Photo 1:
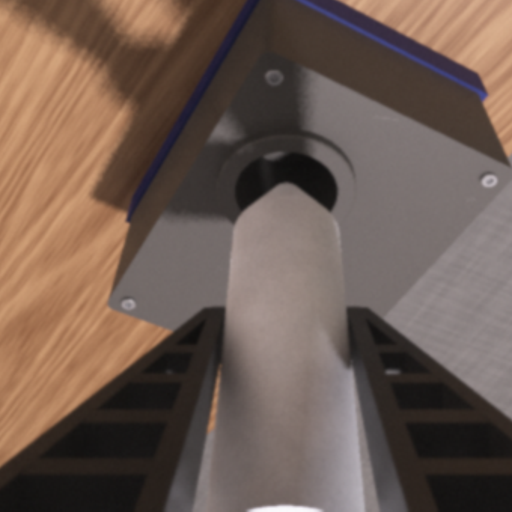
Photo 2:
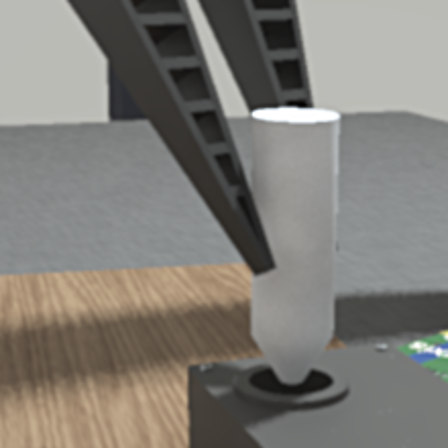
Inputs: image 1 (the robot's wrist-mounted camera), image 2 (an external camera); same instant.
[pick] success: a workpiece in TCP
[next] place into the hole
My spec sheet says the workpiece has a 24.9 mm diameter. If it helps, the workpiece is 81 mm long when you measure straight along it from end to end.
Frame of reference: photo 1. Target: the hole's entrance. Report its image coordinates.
(286, 193)
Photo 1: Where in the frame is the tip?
(286, 194)
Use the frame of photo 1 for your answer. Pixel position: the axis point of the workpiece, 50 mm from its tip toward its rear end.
(285, 370)
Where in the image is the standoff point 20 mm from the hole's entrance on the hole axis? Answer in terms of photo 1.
(286, 251)
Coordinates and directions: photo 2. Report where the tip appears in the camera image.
(291, 379)
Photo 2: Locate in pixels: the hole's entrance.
(291, 380)
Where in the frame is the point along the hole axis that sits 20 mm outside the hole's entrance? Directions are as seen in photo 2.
(292, 317)
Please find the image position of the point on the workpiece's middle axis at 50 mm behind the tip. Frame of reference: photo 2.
(294, 219)
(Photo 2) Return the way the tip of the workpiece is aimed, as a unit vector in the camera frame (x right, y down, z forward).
[-0.03, 0.95, 0.32]
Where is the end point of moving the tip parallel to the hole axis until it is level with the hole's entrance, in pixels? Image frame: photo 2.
(291, 380)
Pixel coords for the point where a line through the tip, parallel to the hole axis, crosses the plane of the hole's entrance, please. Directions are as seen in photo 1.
(286, 193)
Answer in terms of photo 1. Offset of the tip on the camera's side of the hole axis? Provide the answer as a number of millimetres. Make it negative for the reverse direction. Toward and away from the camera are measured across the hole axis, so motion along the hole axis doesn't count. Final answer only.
-0.1
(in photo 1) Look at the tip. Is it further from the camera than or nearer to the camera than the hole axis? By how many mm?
Further, 0.1 mm
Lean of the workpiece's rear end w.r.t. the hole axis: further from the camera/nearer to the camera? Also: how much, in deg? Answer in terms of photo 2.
0 degrees
